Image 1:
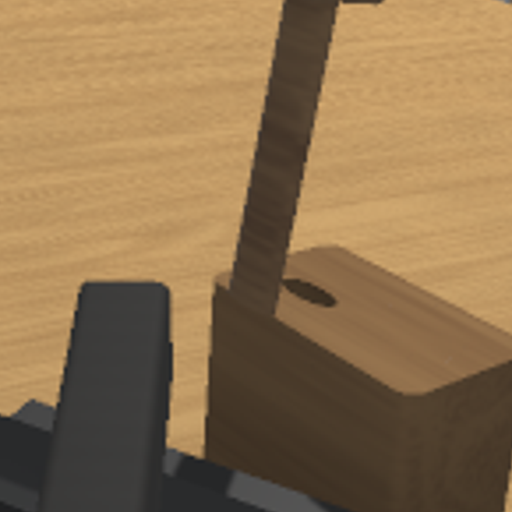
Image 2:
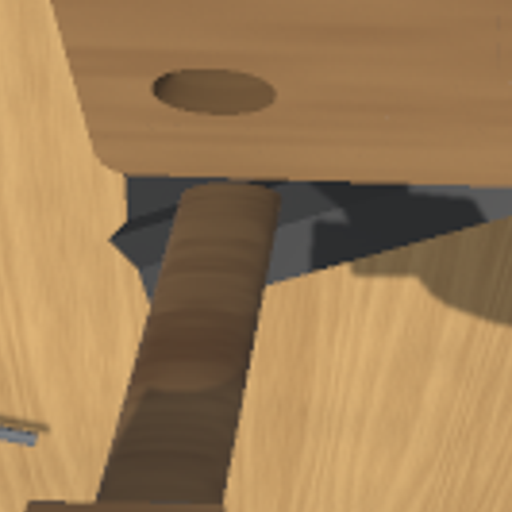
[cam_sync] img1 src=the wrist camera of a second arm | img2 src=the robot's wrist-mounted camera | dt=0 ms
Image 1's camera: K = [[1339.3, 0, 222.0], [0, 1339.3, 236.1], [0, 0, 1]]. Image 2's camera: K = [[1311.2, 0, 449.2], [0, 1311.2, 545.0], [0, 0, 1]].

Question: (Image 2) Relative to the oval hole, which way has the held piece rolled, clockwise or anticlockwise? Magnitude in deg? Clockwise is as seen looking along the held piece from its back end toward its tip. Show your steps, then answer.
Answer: Across its tip, its midline runs from (182, 198) to (280, 199)
Matched to the oval hole, that would run from (182, 197) to (280, 199)
So it's rolled about 1° anticlockwise
So: Anticlockwise, 1 degree

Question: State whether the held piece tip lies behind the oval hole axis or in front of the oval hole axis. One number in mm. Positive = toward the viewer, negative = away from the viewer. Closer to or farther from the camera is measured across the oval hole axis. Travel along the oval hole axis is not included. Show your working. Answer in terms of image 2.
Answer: Image 2: tip at (231, 198), oval hole at (213, 92)
Image 1: tip at (251, 302), oval hole at (309, 292)
Let g be the gap along the axis, d the offset away from image 2's camera, and s the offset to the right in image 2
s ≈ 5.1 mm
In image 2 it looks 13.4 mm out along the axis: 0.65 g + 0.76 d - 0.02 s = 13.4
In image 1 it looks -3.4 mm out along the axis: 0.9 g - 0.19 d - 0.38 s = -3.4
Solving: g = 1.8 mm, d = 16.2 mm
So: -16.2

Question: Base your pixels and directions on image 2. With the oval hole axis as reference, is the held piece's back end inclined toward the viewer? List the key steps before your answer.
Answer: Tip at (231, 198)
50 mm back along its center line: (172, 445)
If it were straight, that would be at (178, 484)
The difference has a component of 33.0 px toward the viewer
At about 4.68 px/mm, that's 33.0 / 4.68 = 7.1 mm
Its back end leans asin(7.1 / 50) = 8° that way, so its tip points away from the viewer
So: Yes

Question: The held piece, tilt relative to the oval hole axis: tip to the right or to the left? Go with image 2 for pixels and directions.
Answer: Right
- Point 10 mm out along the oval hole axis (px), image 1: (312, 251)
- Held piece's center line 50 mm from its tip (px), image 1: (295, 77)
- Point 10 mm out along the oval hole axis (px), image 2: (203, 143)
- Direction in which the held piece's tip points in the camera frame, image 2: [0.03, -0.76, 0.65]
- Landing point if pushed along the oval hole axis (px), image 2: (233, 189)
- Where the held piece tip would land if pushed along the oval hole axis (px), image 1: (250, 310)

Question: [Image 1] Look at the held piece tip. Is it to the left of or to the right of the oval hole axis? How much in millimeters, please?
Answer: Left, 12.4 mm

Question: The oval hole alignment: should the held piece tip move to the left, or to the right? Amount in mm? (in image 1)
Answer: Right, 12.4 mm
